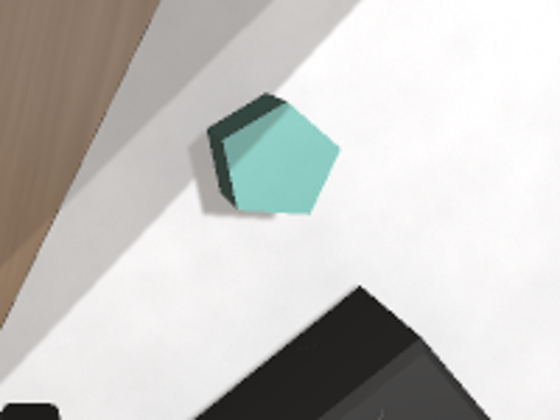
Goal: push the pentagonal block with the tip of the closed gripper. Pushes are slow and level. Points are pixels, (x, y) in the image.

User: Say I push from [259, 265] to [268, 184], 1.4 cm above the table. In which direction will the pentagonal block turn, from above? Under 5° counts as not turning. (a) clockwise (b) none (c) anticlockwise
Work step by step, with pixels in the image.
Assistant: In the image, it goes mostly up.
The center of mass is at [269, 156].
The push's line passes through the center of mass.
Pushing up, through the center of mass, slides it with almost no turn.
Answer: b
